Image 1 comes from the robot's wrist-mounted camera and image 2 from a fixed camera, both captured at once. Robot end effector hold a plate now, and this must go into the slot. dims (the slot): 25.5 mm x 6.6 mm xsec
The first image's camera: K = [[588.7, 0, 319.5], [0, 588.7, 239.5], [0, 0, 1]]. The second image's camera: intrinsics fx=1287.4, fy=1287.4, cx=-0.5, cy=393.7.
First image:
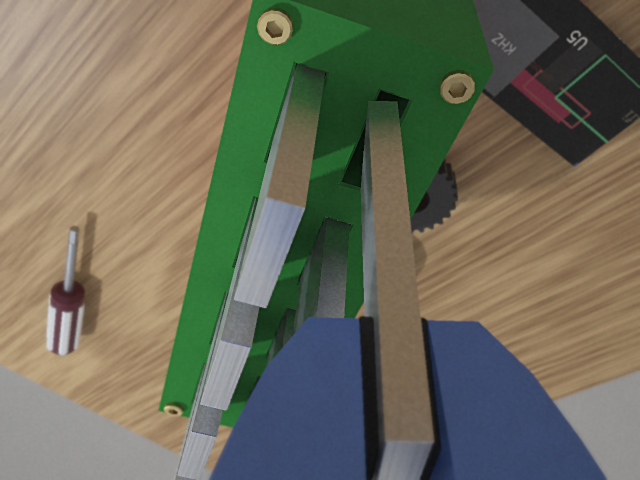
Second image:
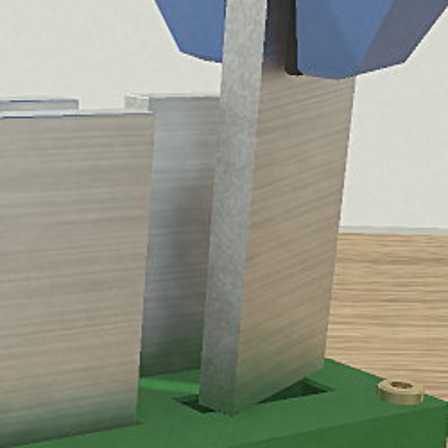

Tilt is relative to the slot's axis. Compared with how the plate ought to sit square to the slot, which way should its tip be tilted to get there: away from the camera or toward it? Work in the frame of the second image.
Toward it
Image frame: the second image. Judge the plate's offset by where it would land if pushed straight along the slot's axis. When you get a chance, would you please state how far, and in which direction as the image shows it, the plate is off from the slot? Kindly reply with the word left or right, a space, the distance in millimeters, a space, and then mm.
right 1 mm
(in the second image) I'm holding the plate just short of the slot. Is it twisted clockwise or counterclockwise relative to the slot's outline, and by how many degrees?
Counterclockwise, 16.5 degrees.
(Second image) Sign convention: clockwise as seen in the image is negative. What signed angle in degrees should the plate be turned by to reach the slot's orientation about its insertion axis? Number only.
-16.5
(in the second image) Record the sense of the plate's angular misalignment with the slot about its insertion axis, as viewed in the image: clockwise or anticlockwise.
anticlockwise
